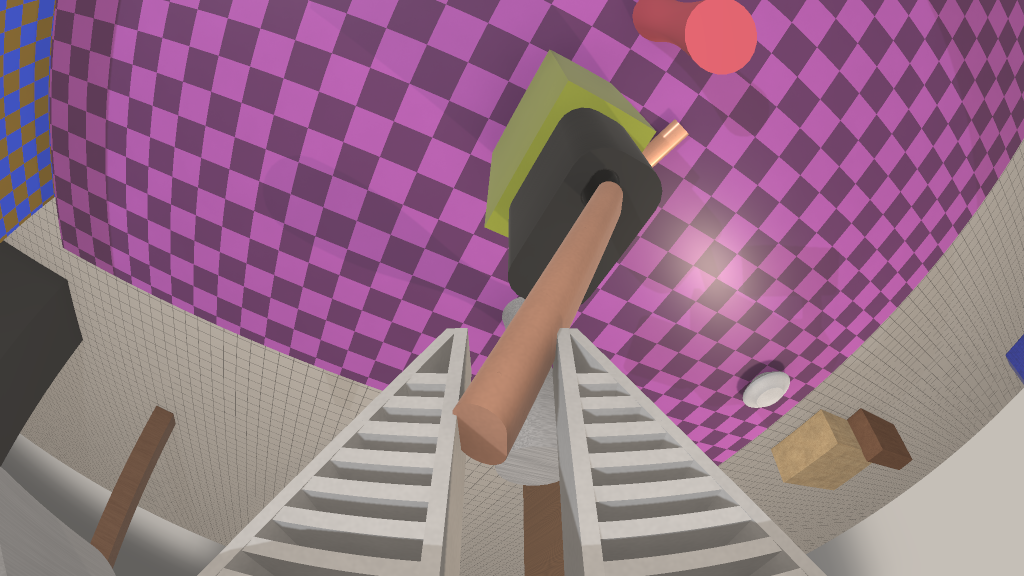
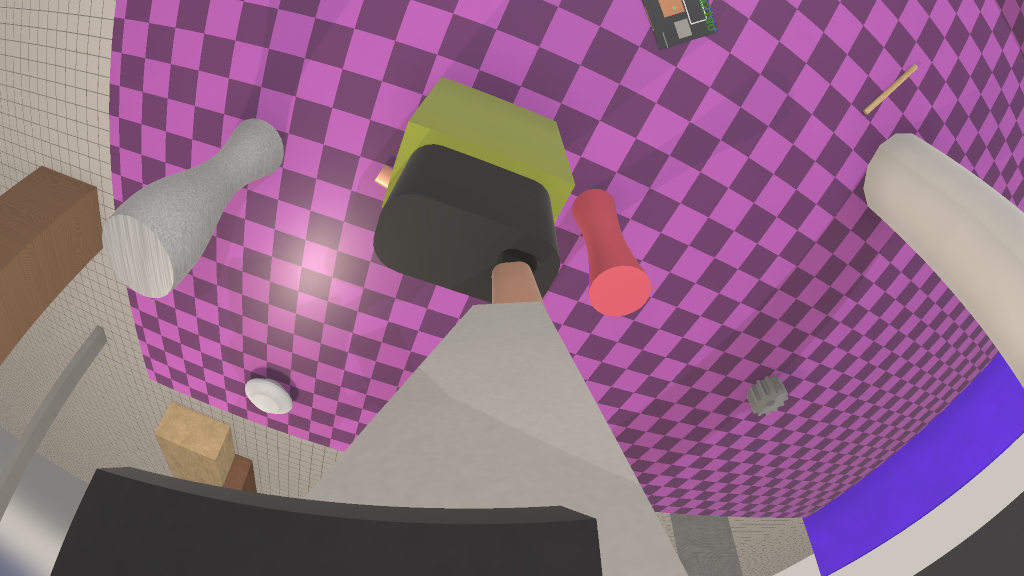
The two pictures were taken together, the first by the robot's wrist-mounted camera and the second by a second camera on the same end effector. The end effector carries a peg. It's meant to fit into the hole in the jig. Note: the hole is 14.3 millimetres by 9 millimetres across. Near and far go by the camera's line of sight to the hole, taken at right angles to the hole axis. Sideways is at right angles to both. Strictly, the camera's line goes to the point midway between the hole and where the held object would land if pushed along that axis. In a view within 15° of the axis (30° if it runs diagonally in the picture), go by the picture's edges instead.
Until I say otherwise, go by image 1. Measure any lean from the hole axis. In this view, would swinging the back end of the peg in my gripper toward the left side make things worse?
Yes
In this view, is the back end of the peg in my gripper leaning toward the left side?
Yes
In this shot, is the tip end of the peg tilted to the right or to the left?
It's tilted to the right.
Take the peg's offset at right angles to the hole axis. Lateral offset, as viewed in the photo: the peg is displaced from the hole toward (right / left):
Right
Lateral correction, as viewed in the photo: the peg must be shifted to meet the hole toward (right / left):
Left
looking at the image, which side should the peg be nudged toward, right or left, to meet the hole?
left
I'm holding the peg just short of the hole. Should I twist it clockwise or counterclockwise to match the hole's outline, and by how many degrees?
Clockwise, 27 degrees.
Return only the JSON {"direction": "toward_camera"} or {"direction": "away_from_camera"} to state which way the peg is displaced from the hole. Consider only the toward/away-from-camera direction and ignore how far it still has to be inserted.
{"direction": "away_from_camera"}
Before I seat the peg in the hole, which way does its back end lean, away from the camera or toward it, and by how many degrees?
Toward the camera, by 13 degrees.
